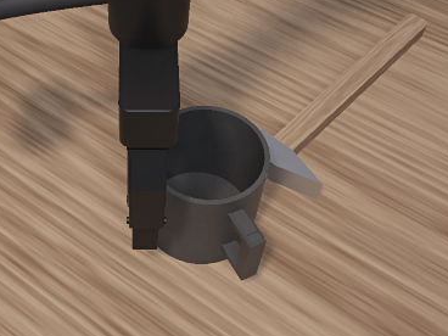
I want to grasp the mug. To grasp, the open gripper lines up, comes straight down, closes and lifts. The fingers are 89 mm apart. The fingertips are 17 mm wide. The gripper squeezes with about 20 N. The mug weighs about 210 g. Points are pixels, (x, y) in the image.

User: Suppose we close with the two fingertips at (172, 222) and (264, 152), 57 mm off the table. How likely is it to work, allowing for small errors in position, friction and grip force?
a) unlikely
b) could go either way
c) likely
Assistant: c
